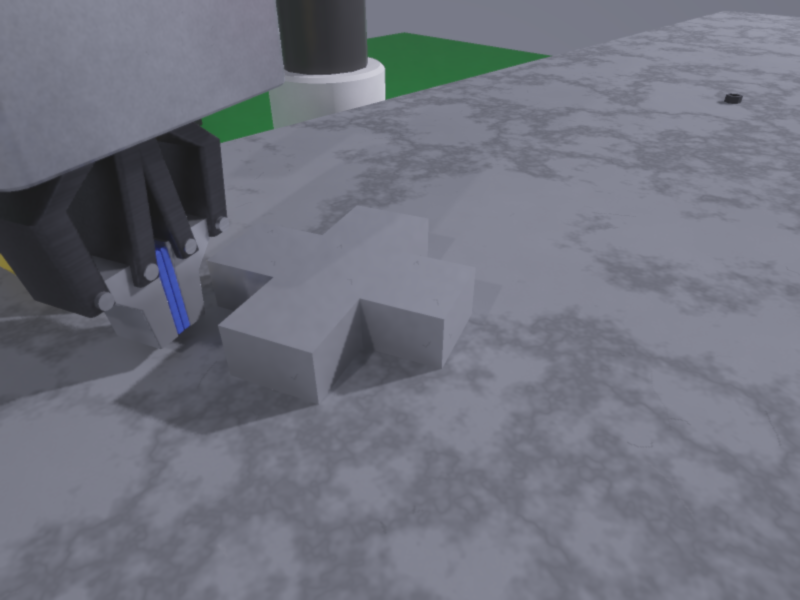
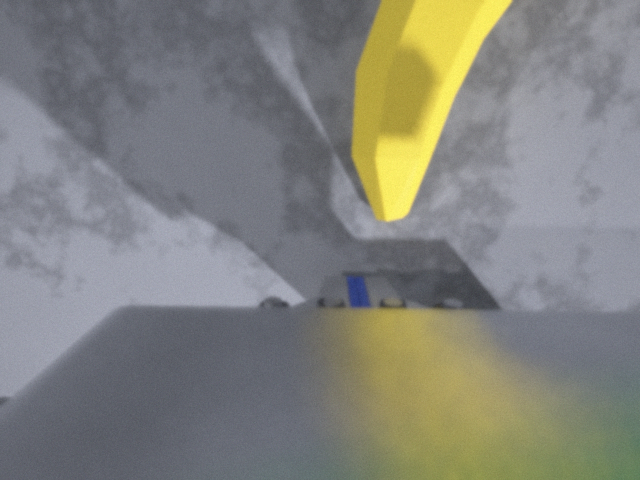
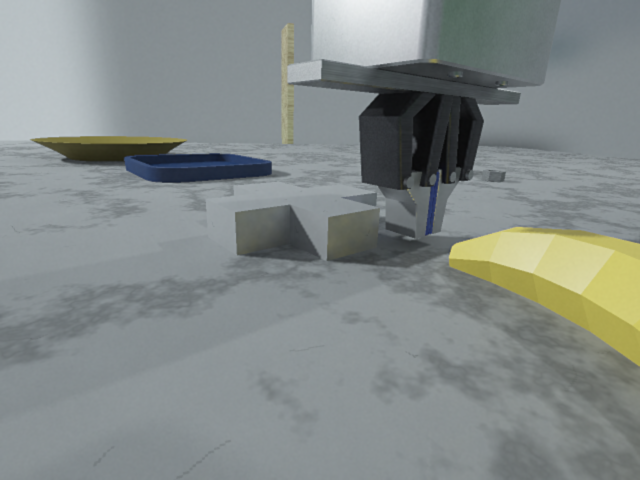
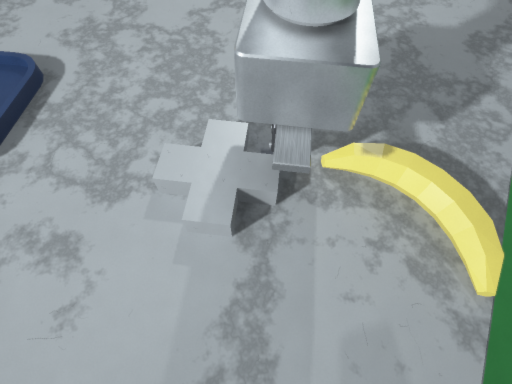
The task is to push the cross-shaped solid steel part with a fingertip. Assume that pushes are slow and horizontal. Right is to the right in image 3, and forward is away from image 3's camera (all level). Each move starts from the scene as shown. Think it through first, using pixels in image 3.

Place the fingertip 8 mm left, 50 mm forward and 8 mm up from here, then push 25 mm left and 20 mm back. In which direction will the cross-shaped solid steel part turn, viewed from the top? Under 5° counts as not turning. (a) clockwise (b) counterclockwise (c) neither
Center of mass: [297, 213]
Path: [379, 194] to [340, 199]
The line of the push goes through the center of mass.
That leaves almost no lever to turn it.
Answer: c

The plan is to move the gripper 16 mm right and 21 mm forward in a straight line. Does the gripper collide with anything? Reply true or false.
Path of the gripper's tip: [412, 230] to [432, 219]
Height above the table: 6 mm to 6 mm
Nothing is in the way.
Answer: false

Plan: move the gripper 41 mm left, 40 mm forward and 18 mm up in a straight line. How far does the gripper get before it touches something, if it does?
Path of the gripper's tip: [412, 230] to [325, 177]
Height above the table: 6 mm to 24 mm
After 22 mm, a finger hits the cross-shaped solid steel part at [370, 193].
Answer: About 22 mm

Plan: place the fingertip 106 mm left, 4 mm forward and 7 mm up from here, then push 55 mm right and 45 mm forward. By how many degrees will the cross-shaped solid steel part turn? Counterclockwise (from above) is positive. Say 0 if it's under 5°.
Center of mass: [297, 213]
Path: [191, 208] to [309, 193]
Looking along the push, its line passes 25 mm left of the center of mass.
Pushing on the left turns it clockwise.
Answer: -41

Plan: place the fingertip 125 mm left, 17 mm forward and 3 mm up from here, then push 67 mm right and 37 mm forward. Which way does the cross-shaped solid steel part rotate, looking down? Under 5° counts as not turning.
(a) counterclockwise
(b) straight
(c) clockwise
Center of mass: [297, 213]
Path: [163, 208] to [297, 197]
Looking along the push, its line passes 38 mm left of the center of mass.
Pushing on the left turns it clockwise.
Answer: c
